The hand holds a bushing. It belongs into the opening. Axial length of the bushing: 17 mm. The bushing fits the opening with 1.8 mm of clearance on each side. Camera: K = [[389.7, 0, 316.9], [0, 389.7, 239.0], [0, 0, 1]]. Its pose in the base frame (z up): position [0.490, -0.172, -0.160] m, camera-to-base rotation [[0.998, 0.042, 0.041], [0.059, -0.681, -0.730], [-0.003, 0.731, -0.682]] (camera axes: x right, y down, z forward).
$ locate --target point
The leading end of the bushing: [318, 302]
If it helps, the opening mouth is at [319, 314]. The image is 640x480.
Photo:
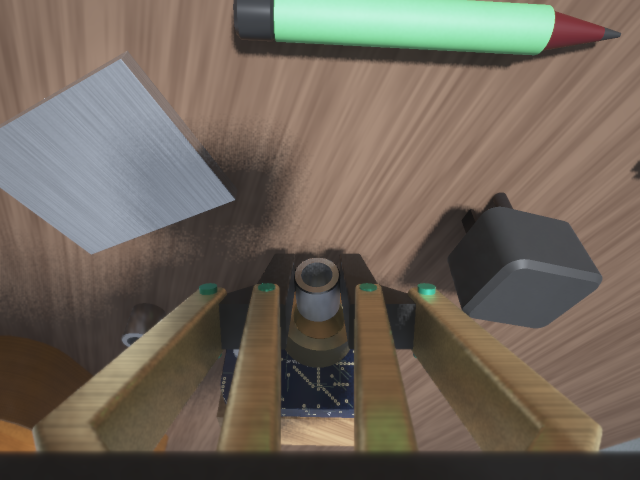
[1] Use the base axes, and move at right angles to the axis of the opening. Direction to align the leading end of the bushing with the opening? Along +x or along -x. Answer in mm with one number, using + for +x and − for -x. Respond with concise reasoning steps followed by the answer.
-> Move right ≈ 0.8 mm, along [1.00, 0.00, 0.09]
Move to the far side ≈ -0.2 mm, along [0.09, 0.00, -1.00]
x: 0.8 × 1.0 + -0.2 × 0.09 = 0.8 mm
Answer: 0.8
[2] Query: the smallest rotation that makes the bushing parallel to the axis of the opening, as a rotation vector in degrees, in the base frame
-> [0, 0, -5]
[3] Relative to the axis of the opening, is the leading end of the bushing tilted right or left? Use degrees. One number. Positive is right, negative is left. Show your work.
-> Leading end at [318, 302]
10 mm back along its center line: [317, 286]
If it were straight, that would be at [320, 287]
The difference has a component of 2.6 px left
At about 2.81 px/mm, that's 2.6 / 2.81 = 0.9 mm
Its back end leans asin(0.9 / 10) = 5° that way, so its leading end points right
Answer: 5
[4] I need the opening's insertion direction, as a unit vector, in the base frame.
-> [0.00, -1.00, 0.00]
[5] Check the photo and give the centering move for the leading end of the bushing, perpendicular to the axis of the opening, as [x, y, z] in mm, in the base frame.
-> [0.8, 0.0, 0.3]
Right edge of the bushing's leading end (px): [339, 304]
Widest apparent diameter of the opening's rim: 51 px
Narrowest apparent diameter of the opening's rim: 44 px
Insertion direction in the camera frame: [-0.06, 0.68, 0.73]
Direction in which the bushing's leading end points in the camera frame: [0.03, 0.69, 0.73]
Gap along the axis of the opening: 7.8 mm
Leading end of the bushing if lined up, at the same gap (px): [320, 303]
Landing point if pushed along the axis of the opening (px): [317, 314]
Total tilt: 5°
